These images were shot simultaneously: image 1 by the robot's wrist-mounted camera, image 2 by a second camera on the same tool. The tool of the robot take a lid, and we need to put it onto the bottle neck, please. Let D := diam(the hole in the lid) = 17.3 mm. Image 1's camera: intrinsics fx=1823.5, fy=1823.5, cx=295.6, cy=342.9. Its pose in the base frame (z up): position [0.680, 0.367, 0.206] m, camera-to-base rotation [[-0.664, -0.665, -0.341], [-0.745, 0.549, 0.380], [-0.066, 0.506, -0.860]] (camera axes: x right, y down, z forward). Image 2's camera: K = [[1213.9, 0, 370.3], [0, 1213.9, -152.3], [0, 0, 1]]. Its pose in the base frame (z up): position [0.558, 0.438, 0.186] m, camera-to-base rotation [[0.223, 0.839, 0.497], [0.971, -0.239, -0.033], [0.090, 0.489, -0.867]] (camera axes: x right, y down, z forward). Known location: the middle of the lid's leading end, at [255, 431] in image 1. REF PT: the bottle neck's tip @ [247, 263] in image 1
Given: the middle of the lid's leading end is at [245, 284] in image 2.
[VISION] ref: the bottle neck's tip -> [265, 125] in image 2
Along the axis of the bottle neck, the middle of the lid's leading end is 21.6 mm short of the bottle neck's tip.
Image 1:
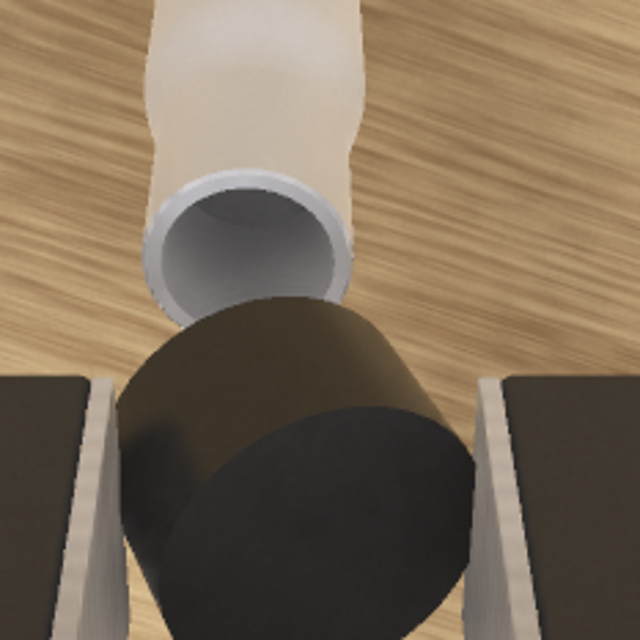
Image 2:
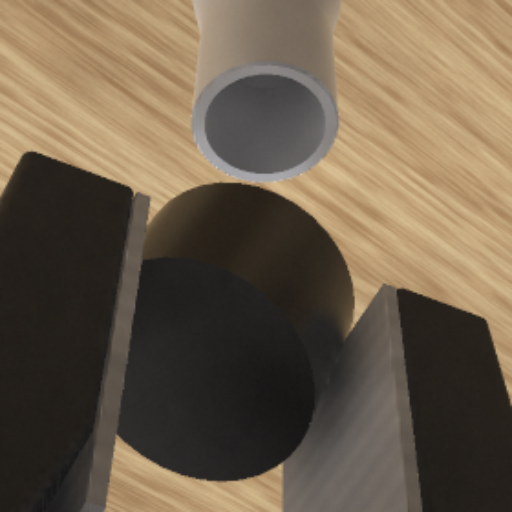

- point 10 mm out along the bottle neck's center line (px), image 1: [244, 342]
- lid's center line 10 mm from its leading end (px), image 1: [313, 530]
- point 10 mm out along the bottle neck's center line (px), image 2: [264, 188]
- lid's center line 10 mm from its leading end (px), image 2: [202, 356]
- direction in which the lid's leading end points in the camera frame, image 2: [0.25, -0.23, 0.94]
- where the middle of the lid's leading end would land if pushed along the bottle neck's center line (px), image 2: [251, 131]
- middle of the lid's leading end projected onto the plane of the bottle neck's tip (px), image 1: [260, 247]
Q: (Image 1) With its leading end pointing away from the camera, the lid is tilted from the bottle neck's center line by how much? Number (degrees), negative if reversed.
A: 1
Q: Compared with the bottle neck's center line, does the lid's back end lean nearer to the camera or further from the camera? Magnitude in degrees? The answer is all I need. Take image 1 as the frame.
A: 1 degree nearer
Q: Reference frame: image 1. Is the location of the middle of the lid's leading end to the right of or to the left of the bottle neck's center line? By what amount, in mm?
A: 0.9 mm right
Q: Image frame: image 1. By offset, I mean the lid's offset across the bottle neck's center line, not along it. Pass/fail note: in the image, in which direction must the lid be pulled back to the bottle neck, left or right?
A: Left
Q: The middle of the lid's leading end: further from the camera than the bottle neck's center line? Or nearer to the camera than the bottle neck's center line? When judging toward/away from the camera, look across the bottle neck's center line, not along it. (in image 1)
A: nearer
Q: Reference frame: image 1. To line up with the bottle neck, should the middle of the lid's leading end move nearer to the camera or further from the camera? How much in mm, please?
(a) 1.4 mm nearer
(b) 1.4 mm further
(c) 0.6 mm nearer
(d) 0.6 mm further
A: b
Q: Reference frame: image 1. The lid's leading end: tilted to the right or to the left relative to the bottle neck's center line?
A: left
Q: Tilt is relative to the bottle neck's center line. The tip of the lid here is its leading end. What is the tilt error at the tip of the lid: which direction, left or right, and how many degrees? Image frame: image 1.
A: Left, 21°
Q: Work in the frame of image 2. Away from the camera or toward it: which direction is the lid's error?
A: Away from the camera.
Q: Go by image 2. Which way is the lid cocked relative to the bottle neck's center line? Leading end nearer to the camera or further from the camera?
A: further
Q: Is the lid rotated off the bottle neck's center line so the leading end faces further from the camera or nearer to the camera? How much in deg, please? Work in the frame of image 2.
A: 9 degrees further
